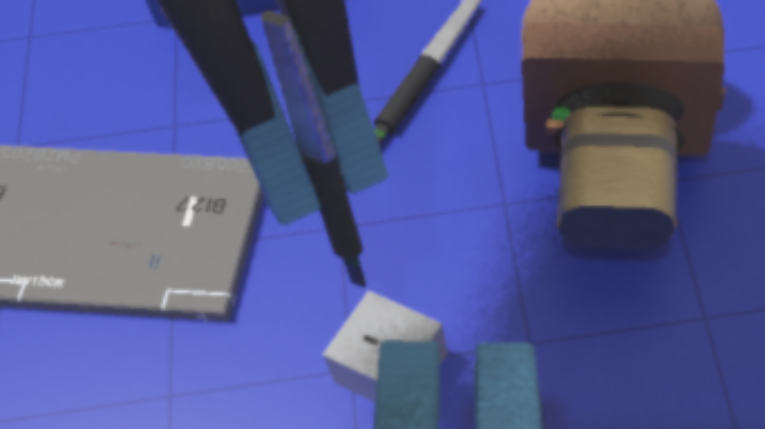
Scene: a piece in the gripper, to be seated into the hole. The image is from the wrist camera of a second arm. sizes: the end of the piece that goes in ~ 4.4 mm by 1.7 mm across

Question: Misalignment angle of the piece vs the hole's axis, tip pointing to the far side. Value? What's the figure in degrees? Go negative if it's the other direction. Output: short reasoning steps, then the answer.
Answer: If it were straight, the piece would be seen about 36° from end-on
It's seen about 40° from end-on
Its top leans 40 - 36 = 4° to the far side, so its tip points to the near side
Answer: -4
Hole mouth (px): [371, 340]
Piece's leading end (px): [358, 283]
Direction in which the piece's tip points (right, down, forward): [0.06, 0.52, 0.85]
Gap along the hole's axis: 24.7 mm
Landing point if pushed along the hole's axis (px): [376, 339]
